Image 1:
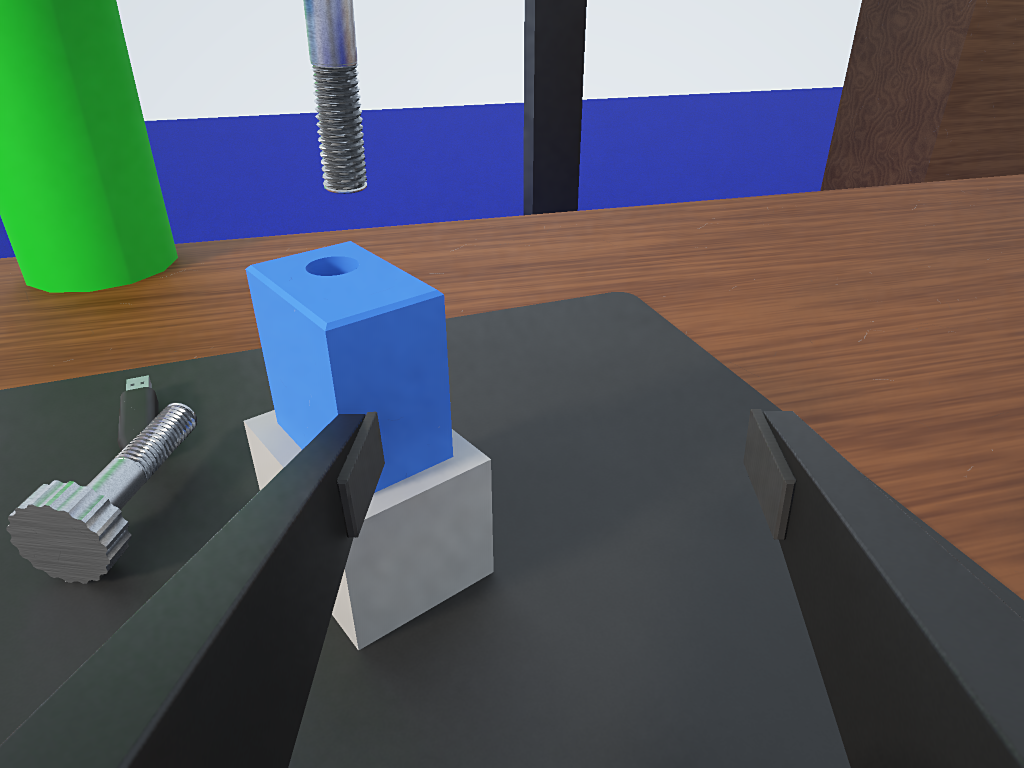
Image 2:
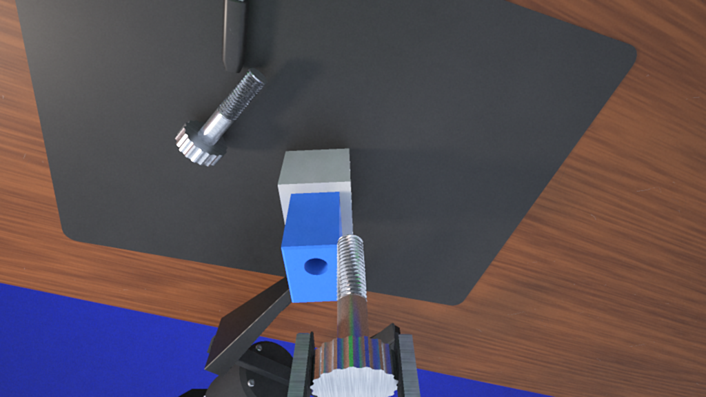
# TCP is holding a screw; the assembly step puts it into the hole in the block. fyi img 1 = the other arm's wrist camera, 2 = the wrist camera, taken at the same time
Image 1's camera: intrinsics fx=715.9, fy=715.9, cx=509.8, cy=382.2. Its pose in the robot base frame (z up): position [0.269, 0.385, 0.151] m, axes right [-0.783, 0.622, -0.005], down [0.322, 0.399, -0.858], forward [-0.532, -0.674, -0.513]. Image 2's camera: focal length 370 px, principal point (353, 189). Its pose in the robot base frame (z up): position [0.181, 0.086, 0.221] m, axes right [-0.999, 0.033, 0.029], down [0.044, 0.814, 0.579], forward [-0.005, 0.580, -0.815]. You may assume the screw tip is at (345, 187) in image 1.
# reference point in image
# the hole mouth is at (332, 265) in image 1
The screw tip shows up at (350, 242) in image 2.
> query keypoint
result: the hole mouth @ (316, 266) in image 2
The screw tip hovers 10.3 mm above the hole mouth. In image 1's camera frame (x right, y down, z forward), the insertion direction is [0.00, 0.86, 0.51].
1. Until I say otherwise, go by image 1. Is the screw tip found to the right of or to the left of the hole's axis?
Right
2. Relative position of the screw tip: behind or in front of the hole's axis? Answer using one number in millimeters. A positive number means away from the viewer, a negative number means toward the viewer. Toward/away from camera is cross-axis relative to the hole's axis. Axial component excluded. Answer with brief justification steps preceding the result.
Image 1: tip at (345, 187), hole at (332, 265)
Image 2: tip at (350, 242), hole at (316, 266)
Let g be the gap along the axis, d the offset away from image 1's camera, and s the offset to the right in image 1
s ≈ 5.9 mm
In image 1 it looks 20.7 mm out along the axis: 0.93 g + 0.36 d - 0.01 s = 20.7
In image 2 it looks -11.6 mm out along the axis: 0.73 g - 0.65 d + 0.19 s = -11.6
Solving: g = 10.3 mm, d = 31.1 mm
Answer: 31.1
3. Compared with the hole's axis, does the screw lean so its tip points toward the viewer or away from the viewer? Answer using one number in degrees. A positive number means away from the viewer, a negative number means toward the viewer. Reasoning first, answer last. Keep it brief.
If it were straight, the screw would be seen about 75° from end-on
It's seen about 72° from end-on
Its rear end leans 75 - 72 = 3° toward the viewer, so its tip points away from the viewer
Answer: 3
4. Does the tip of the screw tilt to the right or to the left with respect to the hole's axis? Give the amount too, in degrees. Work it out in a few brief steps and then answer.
Tip at (345, 187)
30 mm back along its center line: (334, 69)
If it were straight, that would be at (331, 68)
The difference has a component of 3.3 px to the right
At about 4.07 px/mm, that's 3.3 / 4.07 = 0.8 mm
Its rear end leans asin(0.8 / 30) = 2° that way, so its tip points to the left
Answer: Left, 2°
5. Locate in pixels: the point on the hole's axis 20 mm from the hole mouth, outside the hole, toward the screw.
(320, 183)
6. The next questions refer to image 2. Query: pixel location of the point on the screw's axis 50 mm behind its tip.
(353, 347)
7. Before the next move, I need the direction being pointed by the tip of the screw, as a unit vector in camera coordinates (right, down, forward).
[-0.03, -0.63, 0.78]
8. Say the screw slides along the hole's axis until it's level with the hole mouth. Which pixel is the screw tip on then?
(349, 227)
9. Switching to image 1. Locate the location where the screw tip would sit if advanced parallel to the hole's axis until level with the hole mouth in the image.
(350, 223)
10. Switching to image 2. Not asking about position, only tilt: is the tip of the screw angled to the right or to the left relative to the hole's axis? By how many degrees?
0°
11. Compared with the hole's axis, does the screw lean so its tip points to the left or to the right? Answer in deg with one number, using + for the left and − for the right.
0
